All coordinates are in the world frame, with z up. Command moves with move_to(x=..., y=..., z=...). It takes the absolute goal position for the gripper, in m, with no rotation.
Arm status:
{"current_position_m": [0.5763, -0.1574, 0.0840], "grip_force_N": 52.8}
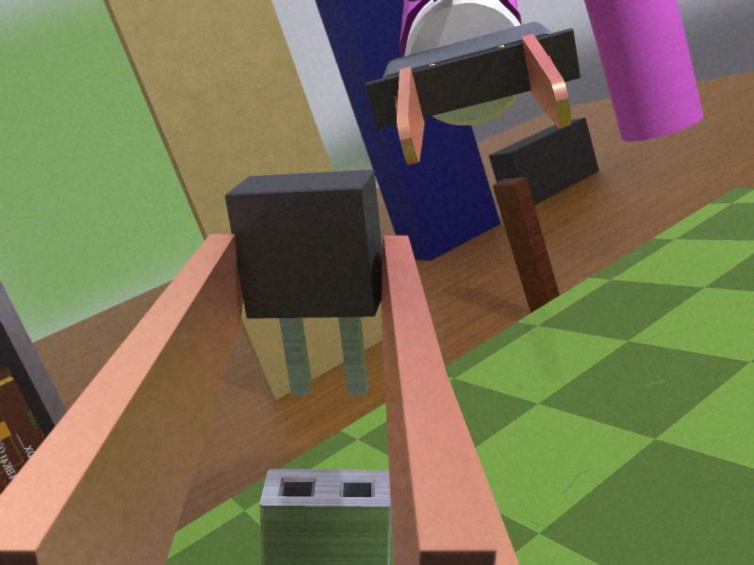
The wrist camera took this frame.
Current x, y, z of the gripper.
[0.5763, -0.1574, 0.0840]

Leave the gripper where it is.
move_to(x=0.5763, y=-0.1574, z=0.0840)
